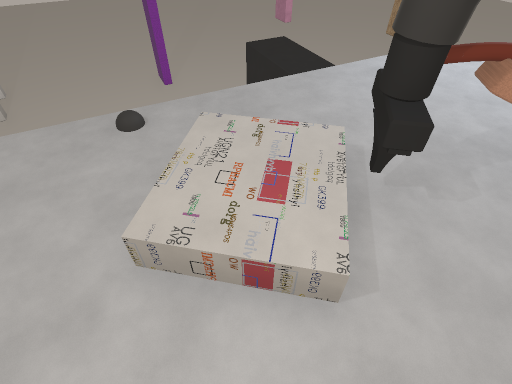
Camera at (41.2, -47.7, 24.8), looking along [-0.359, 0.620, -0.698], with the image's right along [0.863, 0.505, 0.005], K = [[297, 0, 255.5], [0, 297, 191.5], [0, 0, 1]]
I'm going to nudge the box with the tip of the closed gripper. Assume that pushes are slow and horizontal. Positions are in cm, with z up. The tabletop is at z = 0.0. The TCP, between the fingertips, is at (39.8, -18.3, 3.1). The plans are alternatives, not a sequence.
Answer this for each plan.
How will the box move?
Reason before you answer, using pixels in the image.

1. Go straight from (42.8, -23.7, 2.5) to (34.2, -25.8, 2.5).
Center of mass: (255, 186)
Path: (389, 213) to (301, 196)
Looking along the push, its line passes 0.2 cm left of the center of mass.
That leaves almost no lever to turn it.
Answer: It slides along with almost no turn.

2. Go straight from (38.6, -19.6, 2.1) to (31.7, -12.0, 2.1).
Center of mass: (255, 186)
Path: (358, 179) to (325, 131)
Looking along the push, its line passes 11.9 cm right of the center of mass.
Pushing on the right turns it counterclockwise.
Answer: It slides, and turns counterclockwise by about 10° (seen from above).

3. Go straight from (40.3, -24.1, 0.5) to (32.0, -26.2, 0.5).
Center of mass: (255, 186)
Path: (358, 219) to (280, 202)
The line of the push goes through the center of mass.
That leaves almost no lever to turn it.
Answer: It slides along with almost no turn.

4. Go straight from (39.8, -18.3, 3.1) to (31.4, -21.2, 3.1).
Center of mass: (255, 186)
Path: (374, 169) to (296, 159)
Looking along the push, its line passes 4.6 cm right of the center of mass.
Pushing on the right turns it counterclockwise.
Answer: It slides, and turns counterclockwise by about 10° (seen from above).

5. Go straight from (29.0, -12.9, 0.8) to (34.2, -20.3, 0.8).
Center of mass: (255, 186)
Path: (303, 136) to (318, 178)
Looking along the push, its line passes 8.0 cm left of the center of mass.
Pushing on the left turns it clockwise.
Answer: It slides, and turns clockwise by about 25° (seen from above).

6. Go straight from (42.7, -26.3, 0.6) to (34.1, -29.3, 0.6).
Center of mass: (255, 186)
Path: (376, 243) to (284, 228)
Looking along the push, its line passes 4.0 cm left of the center of mass.
Pushing on the left turns it clockwise.
Answer: It slides, and turns clockwise by about 5° (seen from above).
